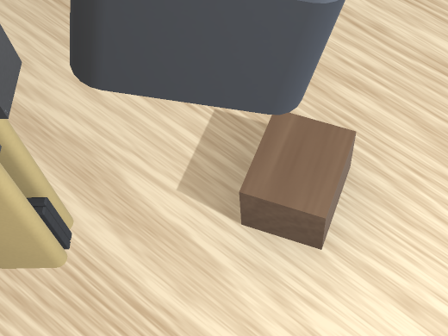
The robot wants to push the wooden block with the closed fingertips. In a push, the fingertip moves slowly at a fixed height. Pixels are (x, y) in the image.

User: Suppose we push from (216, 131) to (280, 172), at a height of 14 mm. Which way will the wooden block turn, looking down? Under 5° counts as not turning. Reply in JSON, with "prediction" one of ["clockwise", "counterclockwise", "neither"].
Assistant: {"prediction": "neither"}
